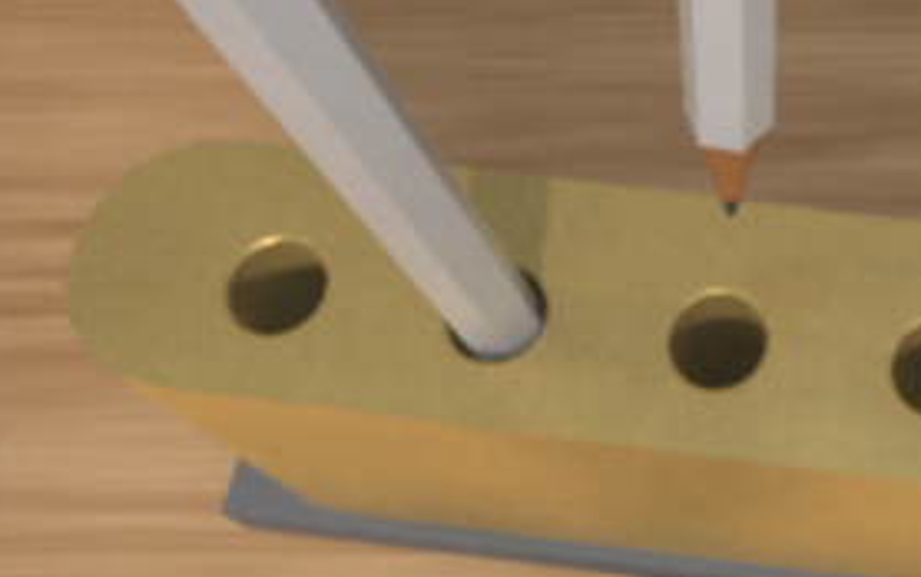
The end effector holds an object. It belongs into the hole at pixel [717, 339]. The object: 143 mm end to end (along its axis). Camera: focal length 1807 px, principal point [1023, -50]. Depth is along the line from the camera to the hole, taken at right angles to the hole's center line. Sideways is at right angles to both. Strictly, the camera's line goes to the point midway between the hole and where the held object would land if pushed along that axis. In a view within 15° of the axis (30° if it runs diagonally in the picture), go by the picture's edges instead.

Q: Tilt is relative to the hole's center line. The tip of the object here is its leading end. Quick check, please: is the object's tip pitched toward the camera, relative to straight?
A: Yes
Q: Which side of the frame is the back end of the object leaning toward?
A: Right
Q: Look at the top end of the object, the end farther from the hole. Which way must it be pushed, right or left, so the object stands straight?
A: Left
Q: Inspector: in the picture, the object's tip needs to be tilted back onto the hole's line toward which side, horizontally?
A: Right
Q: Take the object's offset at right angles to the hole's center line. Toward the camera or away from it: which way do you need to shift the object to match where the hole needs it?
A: Toward
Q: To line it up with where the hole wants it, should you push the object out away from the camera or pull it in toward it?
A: Pull in
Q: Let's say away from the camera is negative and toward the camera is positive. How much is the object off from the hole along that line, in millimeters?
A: -8.0 mm
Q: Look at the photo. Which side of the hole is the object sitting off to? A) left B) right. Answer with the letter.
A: B
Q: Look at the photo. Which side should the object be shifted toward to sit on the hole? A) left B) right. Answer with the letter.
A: A
